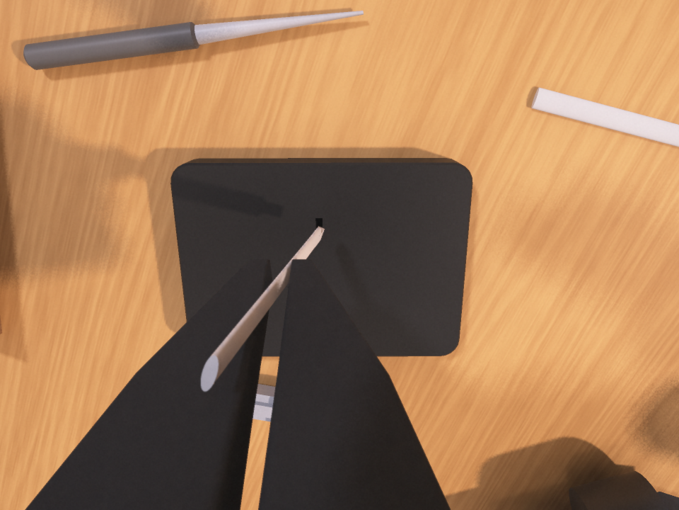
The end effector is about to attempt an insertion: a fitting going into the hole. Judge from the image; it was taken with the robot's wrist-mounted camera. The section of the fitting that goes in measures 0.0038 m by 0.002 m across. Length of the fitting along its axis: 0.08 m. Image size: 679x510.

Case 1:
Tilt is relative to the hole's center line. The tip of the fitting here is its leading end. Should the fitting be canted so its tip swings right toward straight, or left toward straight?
Left
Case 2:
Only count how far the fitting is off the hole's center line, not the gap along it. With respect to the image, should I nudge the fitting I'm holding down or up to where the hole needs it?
down
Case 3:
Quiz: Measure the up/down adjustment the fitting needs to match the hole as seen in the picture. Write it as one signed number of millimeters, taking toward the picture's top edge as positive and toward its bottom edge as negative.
-0.8 mm
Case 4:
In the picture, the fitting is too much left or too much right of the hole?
Too much right
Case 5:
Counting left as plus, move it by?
0.8 mm
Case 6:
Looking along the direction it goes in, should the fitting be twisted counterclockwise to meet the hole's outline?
Yes.
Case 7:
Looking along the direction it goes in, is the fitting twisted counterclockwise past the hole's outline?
No.
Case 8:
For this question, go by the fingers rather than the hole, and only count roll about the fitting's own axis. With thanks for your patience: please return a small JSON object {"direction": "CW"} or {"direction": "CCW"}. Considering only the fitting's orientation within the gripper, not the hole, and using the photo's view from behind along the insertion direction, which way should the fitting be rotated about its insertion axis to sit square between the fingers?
{"direction": "CCW"}
